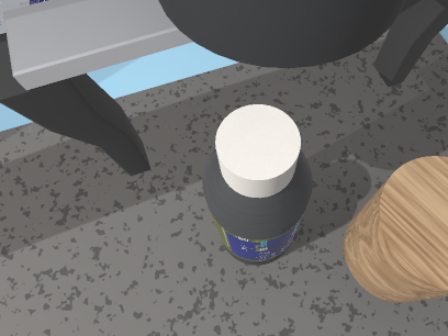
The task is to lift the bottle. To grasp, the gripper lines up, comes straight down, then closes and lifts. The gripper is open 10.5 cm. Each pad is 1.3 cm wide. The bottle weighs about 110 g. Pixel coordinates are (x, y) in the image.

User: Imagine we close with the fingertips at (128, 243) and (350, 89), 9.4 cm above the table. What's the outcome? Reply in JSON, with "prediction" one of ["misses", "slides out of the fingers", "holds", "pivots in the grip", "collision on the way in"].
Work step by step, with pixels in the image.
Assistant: Way in: clear.
The fingers overlap it by 2.0 cm from their tips.
Width at the pads: 2.9 cm
Once gripped, the pads press on it about 30° from head-on.
Weight: about 110 g
Center of mass: (257, 201), 0.4 cm horizontally from the middle of where it's gripped
The pads can hold that.
Answer: {"prediction": "holds"}
